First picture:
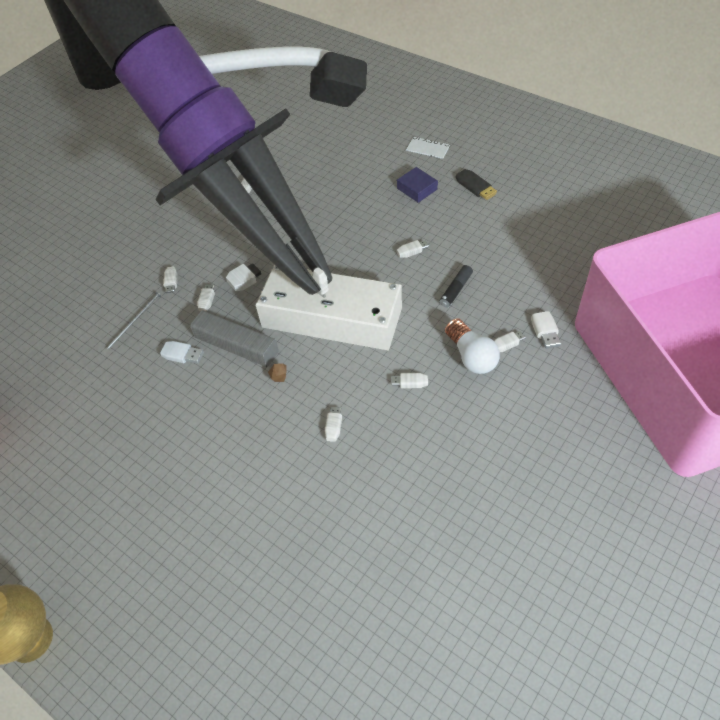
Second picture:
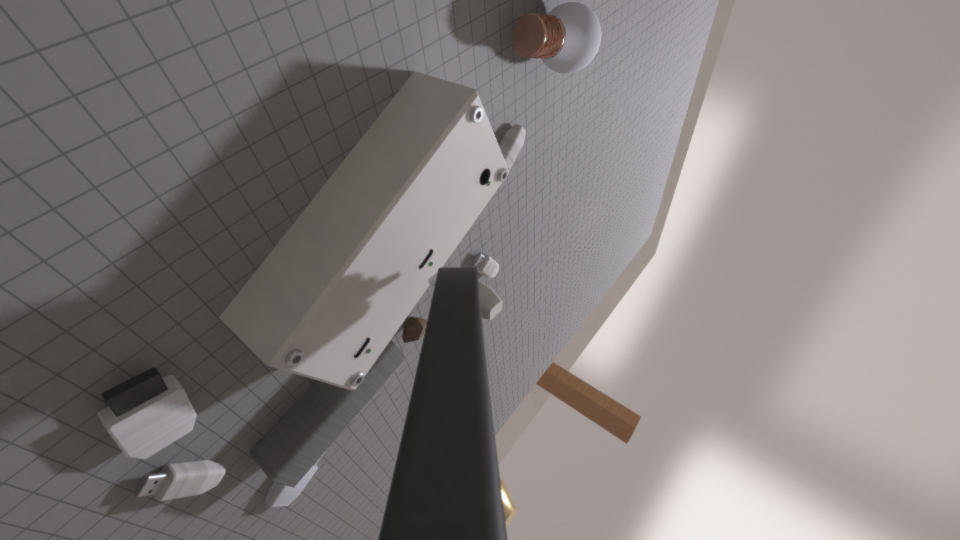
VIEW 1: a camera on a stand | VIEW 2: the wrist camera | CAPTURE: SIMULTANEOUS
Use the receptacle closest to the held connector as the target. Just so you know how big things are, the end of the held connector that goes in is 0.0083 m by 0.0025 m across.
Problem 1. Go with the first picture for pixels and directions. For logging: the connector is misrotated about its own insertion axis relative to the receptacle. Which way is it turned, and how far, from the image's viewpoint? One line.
clockwise 29.1 degrees
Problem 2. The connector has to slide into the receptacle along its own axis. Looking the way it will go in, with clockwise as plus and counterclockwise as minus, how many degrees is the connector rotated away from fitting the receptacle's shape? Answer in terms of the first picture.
+29.1°
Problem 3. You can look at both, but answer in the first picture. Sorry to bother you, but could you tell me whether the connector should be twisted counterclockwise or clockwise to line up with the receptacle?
Counterclockwise
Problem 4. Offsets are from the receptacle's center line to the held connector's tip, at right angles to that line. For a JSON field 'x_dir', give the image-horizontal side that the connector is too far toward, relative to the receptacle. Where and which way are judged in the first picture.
left
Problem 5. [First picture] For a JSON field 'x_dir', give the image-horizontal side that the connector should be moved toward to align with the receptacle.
right
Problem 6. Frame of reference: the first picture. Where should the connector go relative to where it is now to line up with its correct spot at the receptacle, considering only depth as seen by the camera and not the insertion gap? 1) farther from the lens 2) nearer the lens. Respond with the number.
2
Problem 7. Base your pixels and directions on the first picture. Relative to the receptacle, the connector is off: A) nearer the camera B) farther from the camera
B
